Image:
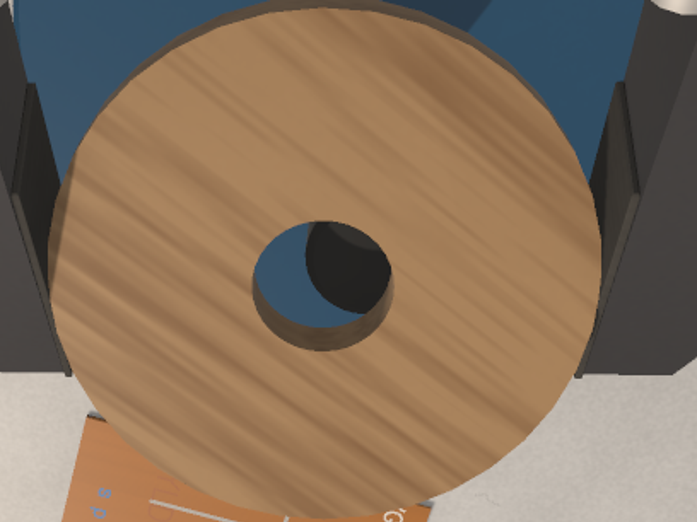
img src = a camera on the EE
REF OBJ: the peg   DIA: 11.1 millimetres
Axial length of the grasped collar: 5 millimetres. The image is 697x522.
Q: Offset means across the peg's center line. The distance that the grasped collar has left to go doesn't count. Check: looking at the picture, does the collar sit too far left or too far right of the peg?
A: Too far left
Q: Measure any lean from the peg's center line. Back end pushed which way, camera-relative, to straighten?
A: Toward the camera.
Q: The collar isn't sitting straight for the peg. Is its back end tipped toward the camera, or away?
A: Away
